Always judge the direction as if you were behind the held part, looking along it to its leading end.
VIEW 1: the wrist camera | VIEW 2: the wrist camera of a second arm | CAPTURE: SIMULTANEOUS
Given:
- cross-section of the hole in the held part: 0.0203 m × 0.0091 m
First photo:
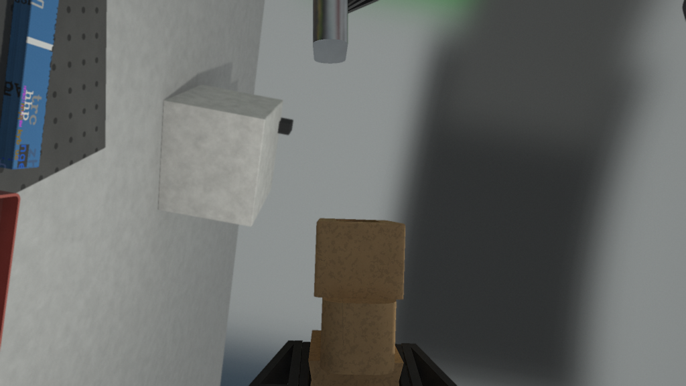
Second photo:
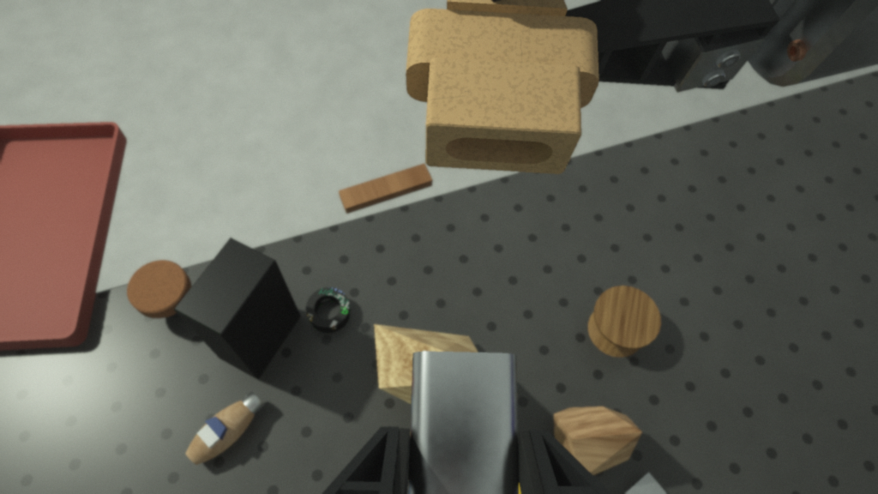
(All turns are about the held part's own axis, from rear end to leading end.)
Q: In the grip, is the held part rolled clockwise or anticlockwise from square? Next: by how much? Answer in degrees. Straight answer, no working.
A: 0°
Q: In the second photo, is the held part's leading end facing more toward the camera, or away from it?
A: toward
